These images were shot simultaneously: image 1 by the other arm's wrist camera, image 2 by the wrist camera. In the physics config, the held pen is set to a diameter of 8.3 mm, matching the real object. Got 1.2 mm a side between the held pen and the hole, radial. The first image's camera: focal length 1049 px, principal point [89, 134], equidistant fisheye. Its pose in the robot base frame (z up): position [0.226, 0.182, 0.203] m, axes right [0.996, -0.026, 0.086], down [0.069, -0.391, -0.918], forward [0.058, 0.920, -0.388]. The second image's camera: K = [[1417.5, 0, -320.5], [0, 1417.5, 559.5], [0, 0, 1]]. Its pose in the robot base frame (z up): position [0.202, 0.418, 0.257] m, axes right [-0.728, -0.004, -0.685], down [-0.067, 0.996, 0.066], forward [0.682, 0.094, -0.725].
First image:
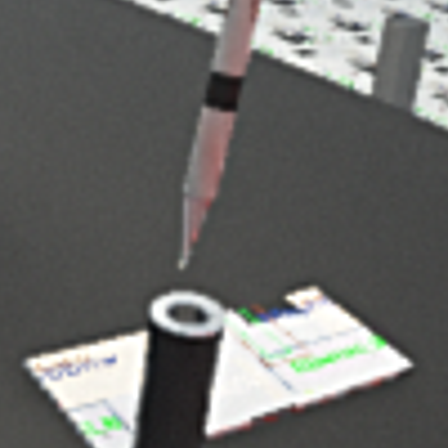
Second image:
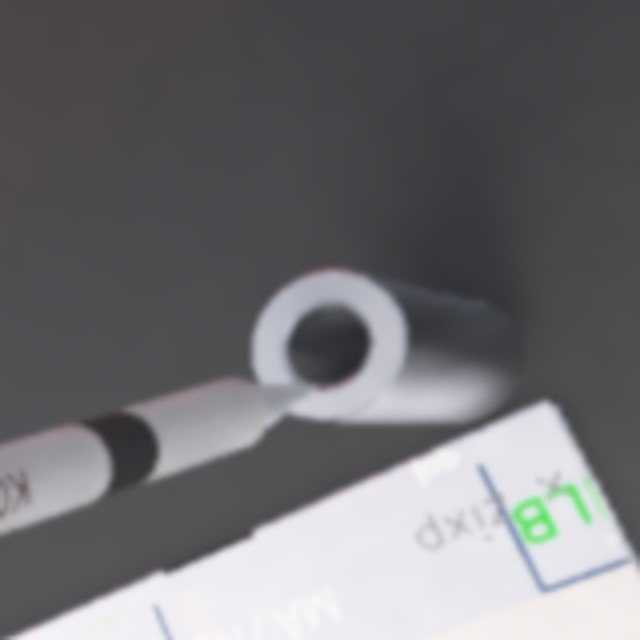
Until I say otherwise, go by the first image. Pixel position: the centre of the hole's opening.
[188, 312]

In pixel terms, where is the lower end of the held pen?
[181, 266]

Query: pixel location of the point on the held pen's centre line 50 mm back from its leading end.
[226, 77]

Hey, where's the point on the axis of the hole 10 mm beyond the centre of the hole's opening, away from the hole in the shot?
[193, 279]

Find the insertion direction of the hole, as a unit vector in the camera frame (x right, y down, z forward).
[-0.09, 0.92, 0.39]

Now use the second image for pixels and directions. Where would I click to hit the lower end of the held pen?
[315, 386]

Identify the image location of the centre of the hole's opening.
[325, 345]

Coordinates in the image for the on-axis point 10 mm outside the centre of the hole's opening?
[297, 342]

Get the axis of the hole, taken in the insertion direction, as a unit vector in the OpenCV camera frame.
[0.69, -0.07, 0.73]

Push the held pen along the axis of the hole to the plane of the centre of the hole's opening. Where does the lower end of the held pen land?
[343, 388]

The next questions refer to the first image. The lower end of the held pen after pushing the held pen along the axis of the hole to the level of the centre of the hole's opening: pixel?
[176, 300]

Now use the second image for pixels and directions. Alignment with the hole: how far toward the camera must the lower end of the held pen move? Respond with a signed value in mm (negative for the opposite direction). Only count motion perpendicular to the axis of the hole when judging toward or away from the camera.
-3

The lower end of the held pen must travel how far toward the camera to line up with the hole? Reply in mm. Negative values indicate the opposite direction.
-3

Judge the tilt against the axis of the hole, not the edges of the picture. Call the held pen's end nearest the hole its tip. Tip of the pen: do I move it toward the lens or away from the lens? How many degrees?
Away from the lens, 6°
